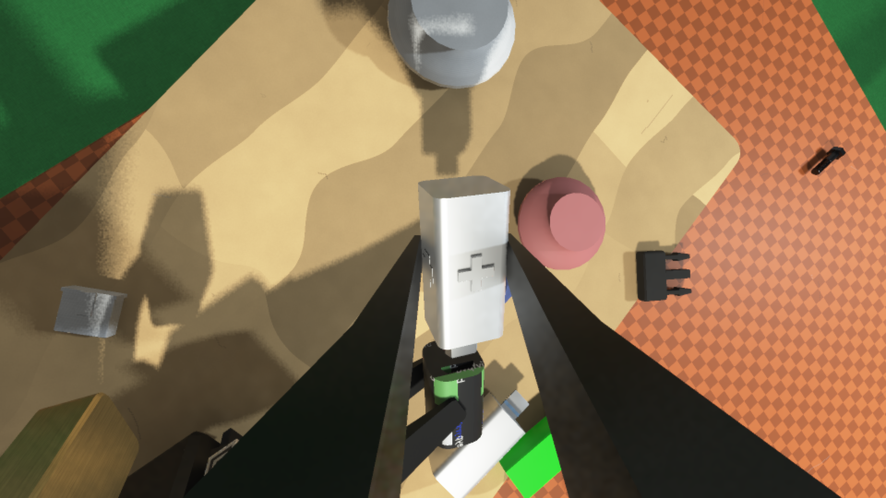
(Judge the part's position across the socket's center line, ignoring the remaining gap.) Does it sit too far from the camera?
No.

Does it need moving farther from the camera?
Yes.

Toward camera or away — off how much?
2.3 mm toward the camera.

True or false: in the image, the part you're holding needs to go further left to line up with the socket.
True
